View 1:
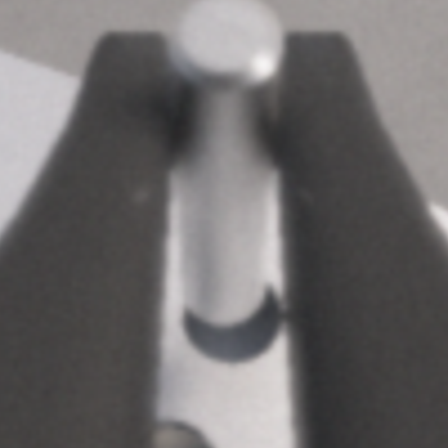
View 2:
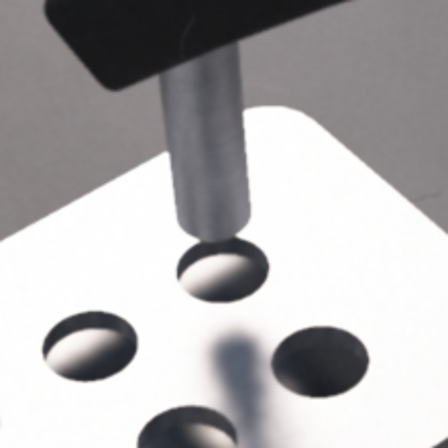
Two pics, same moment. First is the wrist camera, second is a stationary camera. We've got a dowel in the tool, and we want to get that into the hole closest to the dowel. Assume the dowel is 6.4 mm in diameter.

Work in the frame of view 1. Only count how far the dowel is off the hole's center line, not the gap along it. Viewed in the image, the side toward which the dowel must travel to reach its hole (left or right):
Right
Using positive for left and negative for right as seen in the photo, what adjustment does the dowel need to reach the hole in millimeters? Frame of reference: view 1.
-1 mm
